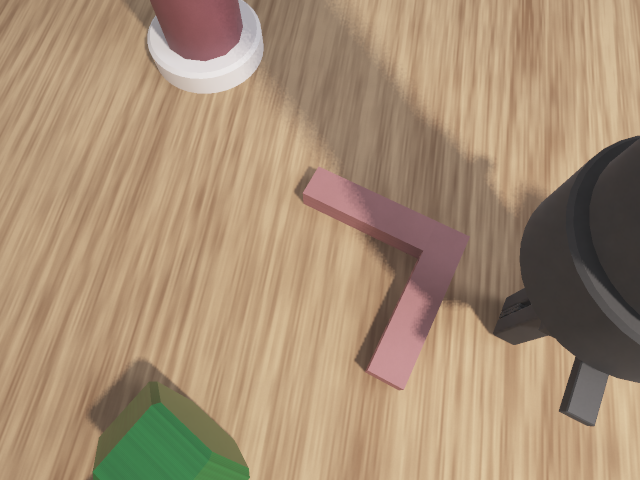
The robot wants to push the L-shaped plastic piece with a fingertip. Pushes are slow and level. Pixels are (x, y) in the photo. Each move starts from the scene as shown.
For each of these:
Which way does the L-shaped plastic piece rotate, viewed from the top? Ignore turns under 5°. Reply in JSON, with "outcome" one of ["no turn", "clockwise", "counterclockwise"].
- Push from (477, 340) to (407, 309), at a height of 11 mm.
{"outcome": "clockwise"}
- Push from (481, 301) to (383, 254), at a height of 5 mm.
{"outcome": "no turn"}
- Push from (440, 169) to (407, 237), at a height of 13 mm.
{"outcome": "no turn"}
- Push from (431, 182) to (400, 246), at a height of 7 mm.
{"outcome": "no turn"}
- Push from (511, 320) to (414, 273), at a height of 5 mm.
{"outcome": "no turn"}
